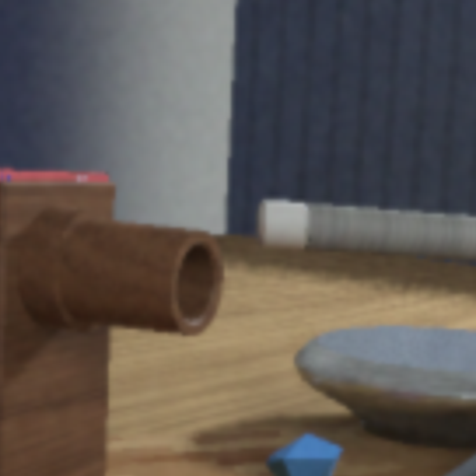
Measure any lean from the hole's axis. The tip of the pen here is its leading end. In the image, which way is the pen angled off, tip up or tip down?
Tip down
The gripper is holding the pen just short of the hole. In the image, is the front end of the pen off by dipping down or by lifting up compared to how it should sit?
down
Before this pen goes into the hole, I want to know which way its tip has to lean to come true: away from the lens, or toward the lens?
Away from the lens
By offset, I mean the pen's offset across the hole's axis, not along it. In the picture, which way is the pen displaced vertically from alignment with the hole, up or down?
Up
